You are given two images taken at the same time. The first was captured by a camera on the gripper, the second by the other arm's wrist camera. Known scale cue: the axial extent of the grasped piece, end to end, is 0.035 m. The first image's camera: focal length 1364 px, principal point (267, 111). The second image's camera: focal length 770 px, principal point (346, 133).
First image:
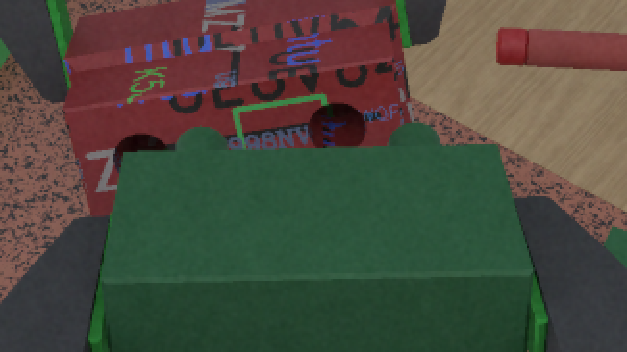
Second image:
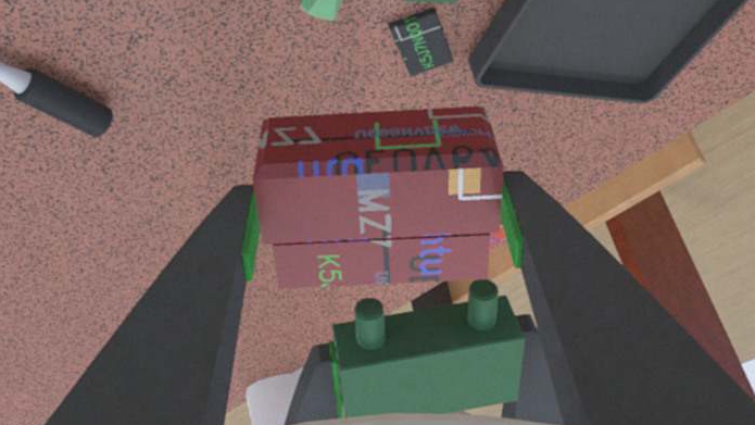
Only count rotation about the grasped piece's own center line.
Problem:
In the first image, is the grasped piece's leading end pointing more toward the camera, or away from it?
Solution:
away
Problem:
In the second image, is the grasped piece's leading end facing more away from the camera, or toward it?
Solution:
toward
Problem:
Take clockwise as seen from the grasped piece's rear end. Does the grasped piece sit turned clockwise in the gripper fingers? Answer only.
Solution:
yes
